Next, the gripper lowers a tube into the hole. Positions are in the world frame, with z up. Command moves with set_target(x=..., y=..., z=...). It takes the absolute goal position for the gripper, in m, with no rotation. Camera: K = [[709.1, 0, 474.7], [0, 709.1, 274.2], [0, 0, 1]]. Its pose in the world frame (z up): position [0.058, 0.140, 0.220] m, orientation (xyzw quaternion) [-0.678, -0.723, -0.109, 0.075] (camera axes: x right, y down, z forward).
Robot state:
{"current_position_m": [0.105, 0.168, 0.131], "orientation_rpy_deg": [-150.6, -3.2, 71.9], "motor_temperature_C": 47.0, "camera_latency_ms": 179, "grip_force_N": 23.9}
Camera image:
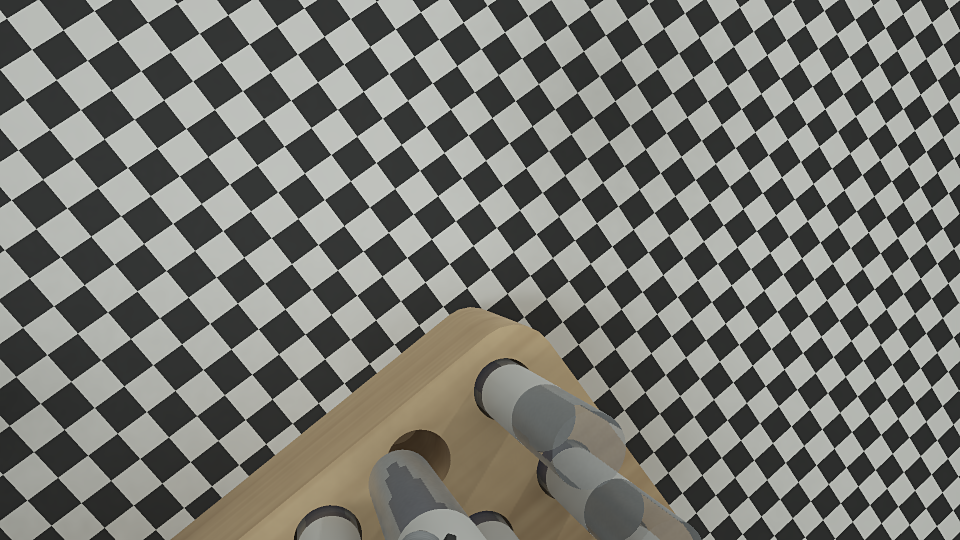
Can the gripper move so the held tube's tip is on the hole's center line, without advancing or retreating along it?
set_target(x=0.105, y=0.175, z=0.131)
